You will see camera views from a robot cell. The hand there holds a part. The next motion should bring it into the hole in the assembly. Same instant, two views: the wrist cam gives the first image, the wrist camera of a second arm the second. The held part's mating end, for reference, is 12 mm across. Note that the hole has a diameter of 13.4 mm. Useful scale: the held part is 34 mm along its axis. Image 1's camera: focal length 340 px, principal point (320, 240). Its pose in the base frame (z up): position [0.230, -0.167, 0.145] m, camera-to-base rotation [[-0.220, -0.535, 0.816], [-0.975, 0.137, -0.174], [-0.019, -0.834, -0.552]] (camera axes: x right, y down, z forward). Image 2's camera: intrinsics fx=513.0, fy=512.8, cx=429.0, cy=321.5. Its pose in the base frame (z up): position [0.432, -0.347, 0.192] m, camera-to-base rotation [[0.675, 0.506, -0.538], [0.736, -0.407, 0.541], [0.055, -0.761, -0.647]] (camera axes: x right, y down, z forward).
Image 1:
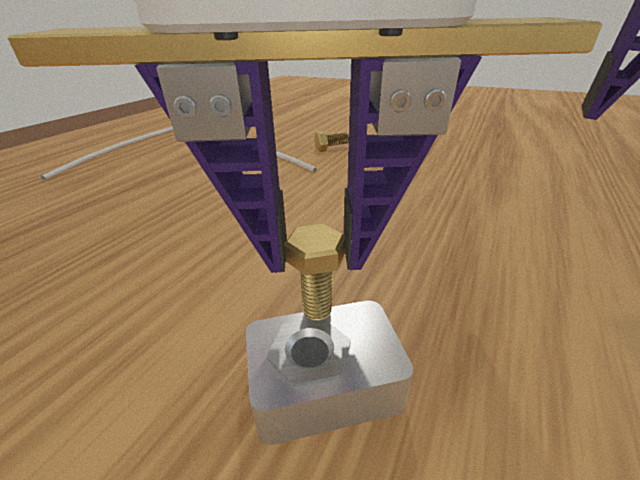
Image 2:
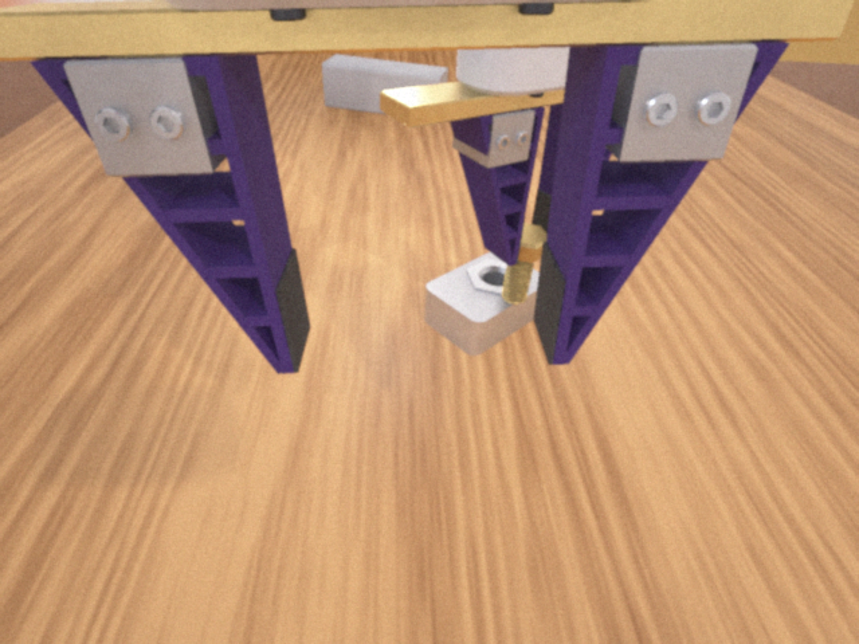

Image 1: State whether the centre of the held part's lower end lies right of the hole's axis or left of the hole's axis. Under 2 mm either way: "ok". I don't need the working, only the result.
right

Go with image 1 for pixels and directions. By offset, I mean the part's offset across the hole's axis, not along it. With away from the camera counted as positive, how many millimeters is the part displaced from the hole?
18 mm

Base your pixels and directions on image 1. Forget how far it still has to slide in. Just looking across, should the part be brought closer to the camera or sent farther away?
closer
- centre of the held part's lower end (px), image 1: (317, 310)
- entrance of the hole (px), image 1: (309, 347)
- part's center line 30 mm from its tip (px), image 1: (315, 247)
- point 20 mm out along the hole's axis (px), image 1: (307, 305)
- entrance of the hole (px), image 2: (496, 275)
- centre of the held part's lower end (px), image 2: (513, 297)
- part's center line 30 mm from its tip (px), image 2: (525, 241)
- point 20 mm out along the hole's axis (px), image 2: (502, 240)
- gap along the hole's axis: 0 mm
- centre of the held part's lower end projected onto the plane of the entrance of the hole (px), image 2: (513, 297)
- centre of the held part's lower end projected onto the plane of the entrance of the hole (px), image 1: (317, 310)

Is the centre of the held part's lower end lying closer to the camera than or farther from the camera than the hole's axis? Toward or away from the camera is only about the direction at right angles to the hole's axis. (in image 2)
closer

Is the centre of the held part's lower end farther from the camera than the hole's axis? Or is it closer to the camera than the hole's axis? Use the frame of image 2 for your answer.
closer
